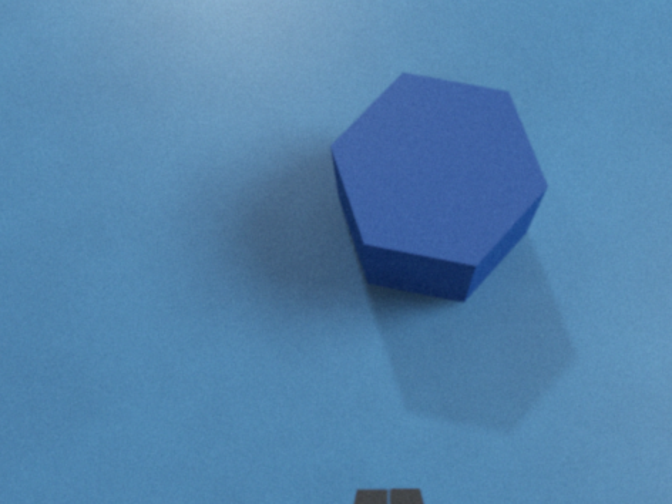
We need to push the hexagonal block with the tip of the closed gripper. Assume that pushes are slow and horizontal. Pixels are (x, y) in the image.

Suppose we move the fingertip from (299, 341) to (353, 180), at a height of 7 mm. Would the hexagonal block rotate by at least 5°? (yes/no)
yes

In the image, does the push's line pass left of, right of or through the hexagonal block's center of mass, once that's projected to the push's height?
Left of it

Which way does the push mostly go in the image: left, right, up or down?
up
